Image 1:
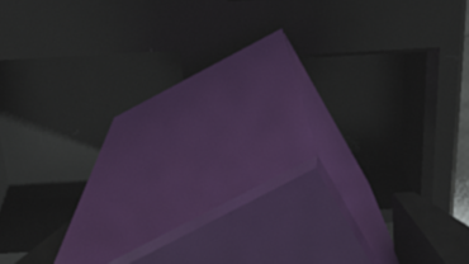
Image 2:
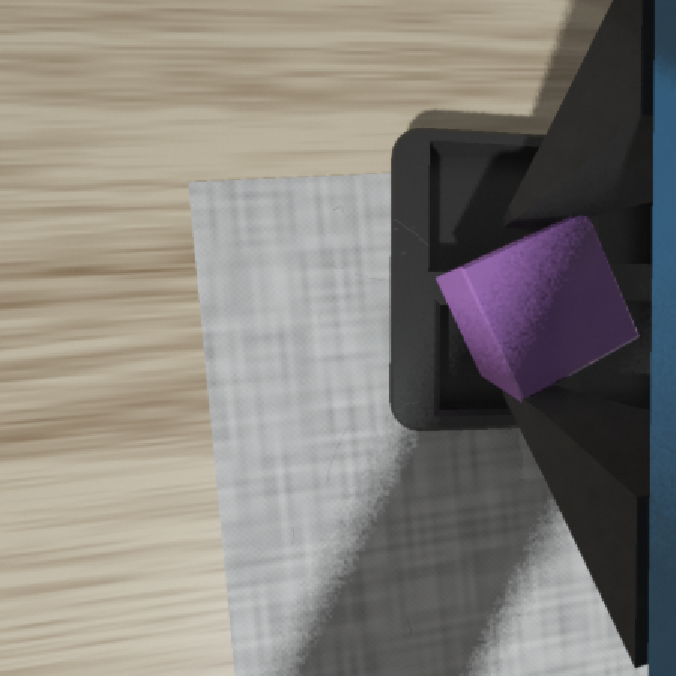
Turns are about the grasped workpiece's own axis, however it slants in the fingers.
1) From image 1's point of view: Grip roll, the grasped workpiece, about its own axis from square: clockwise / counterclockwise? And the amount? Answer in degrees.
counterclockwise, 26°

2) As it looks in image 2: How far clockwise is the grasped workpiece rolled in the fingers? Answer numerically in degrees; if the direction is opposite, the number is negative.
-26

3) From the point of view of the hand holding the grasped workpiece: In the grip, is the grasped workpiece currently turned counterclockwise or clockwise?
counterclockwise

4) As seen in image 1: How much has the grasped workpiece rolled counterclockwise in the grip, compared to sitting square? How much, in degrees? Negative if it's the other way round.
+26

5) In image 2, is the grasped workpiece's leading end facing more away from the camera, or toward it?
away
